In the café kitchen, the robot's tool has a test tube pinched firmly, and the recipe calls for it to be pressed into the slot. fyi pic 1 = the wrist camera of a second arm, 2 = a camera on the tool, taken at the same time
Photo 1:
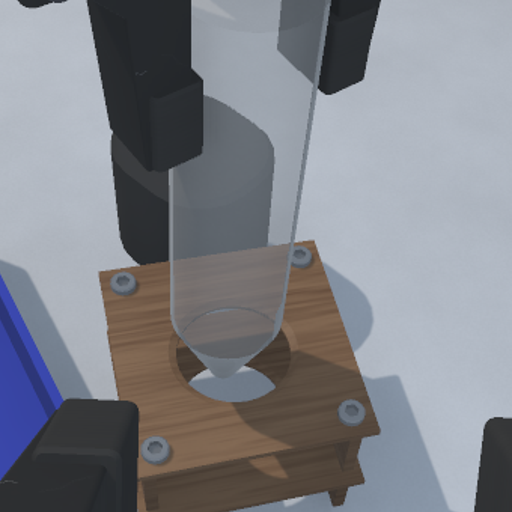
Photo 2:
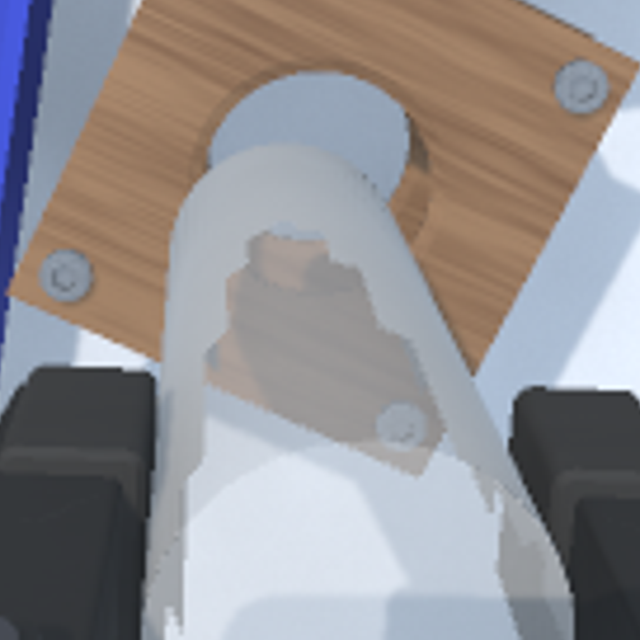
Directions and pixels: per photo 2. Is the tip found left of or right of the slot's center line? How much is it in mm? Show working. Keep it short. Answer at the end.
Tip at [275, 206], slot at [318, 186]
Gap along the axis ≈ 0.2 mm
Pushed straight in, it lands at [275, 206]
Its miss has a component of 42.8 px left
Scale that way ≈ 8.39 px/mm
Offset = 42.8 / 8.39 = 5.1 mm
=> Left, 5.1 mm

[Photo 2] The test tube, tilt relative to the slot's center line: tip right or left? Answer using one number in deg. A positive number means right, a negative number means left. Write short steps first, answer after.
Tip at [275, 206]
50 mm back along its center line: [300, 340]
If it were straight, that would be at [287, 337]
The difference has a component of 13.3 px right
At about 11.32 px/mm, that's 13.3 / 11.32 = 1.2 mm
Its tail end leans asin(1.2 / 50) = 1° that way, so its tip points left
=> -1

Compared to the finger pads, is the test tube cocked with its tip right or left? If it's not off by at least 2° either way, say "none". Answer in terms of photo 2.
none

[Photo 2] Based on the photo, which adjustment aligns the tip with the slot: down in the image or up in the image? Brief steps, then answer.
Tip at [275, 206], slot at [318, 186]
Gap along the axis ≈ 0.2 mm
Pushed straight in, it lands at [275, 206]
Its miss has a component of 19.0 px down in the image
Scale that way ≈ 8.18 px/mm
Offset = 19.0 / 8.18 = 2.3 mm
=> Up

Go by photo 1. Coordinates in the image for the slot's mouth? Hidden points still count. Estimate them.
[233, 350]

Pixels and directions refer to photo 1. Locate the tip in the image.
[222, 367]

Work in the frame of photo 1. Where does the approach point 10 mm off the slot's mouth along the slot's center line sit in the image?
[235, 326]

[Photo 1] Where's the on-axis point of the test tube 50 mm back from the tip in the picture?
[233, 224]

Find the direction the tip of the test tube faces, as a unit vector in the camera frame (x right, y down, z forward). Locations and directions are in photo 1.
[-0.09, 0.60, 0.80]

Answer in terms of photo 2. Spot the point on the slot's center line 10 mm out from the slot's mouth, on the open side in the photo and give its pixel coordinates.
[322, 206]

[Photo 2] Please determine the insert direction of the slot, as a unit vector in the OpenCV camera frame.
[-0.03, -0.23, 0.97]

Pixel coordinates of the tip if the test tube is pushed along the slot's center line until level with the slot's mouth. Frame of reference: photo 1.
[222, 368]
